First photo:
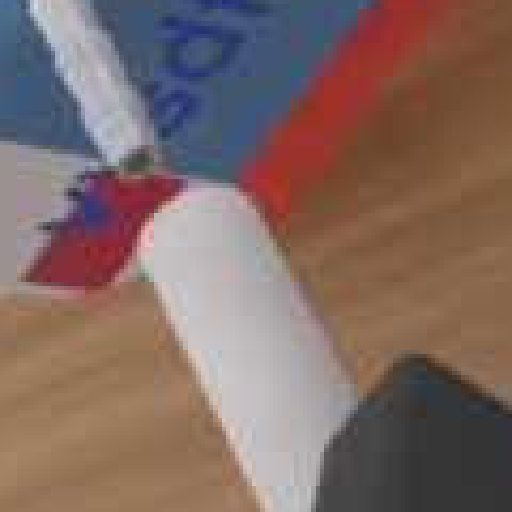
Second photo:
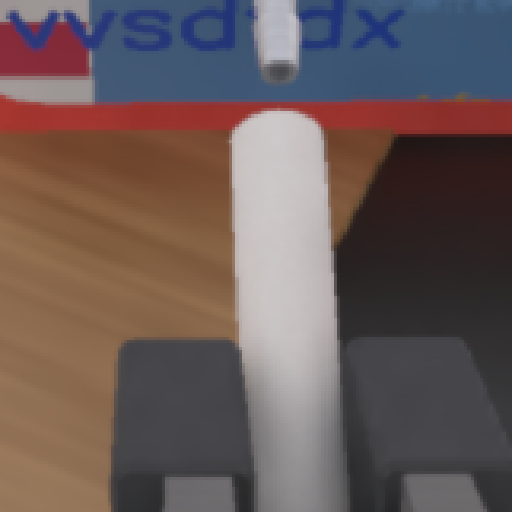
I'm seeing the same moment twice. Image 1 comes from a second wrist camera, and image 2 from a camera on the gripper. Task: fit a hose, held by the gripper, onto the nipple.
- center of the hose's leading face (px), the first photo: (195, 227)
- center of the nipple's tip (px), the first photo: (139, 163)
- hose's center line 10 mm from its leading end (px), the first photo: (253, 340)
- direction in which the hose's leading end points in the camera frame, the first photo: [-0.45, -0.67, 0.59]
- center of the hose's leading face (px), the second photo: (277, 137)
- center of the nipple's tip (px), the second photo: (279, 72)
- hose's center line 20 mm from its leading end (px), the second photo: (287, 334)
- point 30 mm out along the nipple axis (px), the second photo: (296, 369)
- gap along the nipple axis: 5 mm
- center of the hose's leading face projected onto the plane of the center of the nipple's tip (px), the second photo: (274, 91)
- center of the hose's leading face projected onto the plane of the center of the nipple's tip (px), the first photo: (167, 172)
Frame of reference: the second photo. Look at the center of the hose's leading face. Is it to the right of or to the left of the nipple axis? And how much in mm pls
1 mm left
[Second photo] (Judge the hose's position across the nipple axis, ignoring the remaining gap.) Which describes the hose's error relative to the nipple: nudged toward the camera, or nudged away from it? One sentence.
It's nudged away from the camera.
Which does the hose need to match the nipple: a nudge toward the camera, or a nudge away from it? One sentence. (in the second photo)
It needs a nudge toward the camera.
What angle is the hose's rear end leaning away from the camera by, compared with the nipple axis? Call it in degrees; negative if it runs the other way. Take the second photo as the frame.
0
